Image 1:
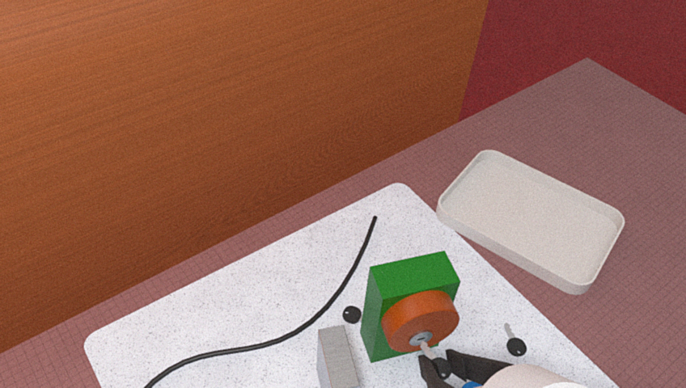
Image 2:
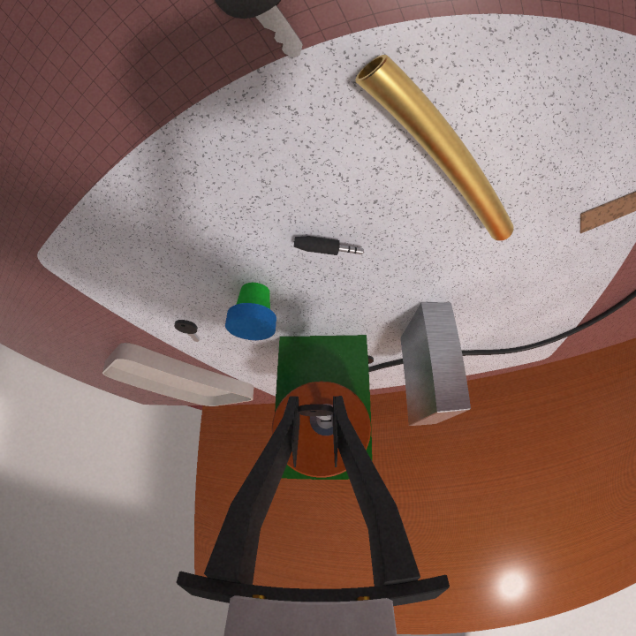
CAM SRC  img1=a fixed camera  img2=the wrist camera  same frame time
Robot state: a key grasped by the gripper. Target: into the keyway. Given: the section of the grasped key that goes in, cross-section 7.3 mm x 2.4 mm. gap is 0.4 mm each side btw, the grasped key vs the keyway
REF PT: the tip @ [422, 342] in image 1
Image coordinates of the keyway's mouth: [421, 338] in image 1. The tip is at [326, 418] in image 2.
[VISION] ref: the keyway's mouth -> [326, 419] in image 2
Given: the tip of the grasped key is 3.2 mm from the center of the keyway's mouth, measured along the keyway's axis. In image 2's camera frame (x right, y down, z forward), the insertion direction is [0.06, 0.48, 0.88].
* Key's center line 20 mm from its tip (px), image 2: [319, 413]
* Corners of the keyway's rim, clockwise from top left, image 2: [320, 417], [331, 417], [331, 421], [320, 421]
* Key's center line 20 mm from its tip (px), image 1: [433, 360]
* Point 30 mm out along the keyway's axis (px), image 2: [324, 412]

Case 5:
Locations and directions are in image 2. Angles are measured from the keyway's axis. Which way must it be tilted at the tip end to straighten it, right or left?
left

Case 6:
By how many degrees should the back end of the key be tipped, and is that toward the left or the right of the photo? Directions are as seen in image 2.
10°, toward the right.
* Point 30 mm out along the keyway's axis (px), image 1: [433, 367]
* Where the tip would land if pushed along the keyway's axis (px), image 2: [326, 419]
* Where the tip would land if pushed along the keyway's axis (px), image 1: [420, 339]
